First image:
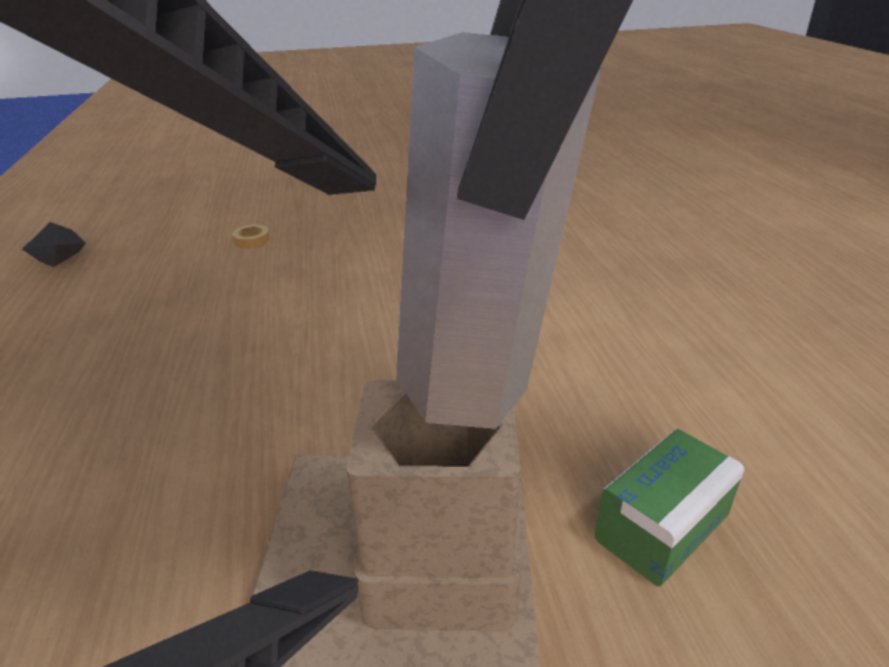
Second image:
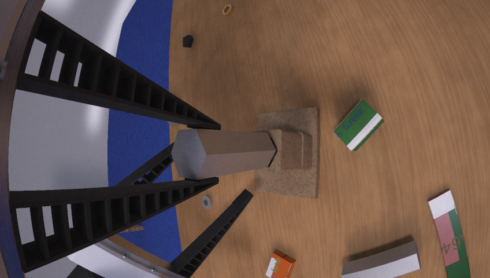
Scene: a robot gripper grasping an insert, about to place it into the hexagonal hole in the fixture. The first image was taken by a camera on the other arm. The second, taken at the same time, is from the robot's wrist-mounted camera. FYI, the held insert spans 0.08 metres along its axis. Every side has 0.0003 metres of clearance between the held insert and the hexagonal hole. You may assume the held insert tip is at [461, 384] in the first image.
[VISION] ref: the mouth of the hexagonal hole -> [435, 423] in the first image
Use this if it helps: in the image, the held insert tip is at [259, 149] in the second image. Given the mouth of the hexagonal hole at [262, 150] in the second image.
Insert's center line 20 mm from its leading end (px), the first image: [470, 322]
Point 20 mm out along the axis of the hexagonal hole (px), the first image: [433, 363]
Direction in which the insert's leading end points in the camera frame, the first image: [-0.08, 0.78, 0.62]
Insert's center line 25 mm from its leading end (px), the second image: [242, 150]
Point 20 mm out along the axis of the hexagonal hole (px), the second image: [248, 149]
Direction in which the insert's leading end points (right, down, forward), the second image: [0.59, 0.01, 0.81]
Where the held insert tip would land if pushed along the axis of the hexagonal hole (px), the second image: [268, 150]
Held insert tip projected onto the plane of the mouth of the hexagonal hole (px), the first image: [461, 423]
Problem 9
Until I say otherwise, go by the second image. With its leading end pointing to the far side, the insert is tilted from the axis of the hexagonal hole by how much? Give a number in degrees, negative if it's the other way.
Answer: 6
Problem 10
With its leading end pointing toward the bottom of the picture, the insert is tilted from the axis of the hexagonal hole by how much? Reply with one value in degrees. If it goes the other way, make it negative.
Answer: -4
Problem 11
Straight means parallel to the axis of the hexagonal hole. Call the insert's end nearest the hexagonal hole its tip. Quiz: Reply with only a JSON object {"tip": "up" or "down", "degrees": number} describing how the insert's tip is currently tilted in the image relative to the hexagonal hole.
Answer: {"tip": "up", "degrees": 4}
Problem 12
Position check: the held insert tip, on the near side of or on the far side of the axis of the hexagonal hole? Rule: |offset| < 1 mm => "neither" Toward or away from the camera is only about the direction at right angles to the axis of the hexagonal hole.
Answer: Near side
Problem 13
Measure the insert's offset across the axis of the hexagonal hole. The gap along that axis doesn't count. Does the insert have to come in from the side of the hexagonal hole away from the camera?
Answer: No
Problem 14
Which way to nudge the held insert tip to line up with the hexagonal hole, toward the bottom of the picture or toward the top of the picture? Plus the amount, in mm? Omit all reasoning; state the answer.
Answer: 0 mm
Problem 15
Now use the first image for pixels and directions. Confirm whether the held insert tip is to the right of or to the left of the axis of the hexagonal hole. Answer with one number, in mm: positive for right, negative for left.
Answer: 7
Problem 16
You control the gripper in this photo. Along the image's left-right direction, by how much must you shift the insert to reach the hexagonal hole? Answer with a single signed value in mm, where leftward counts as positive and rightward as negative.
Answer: +7 mm
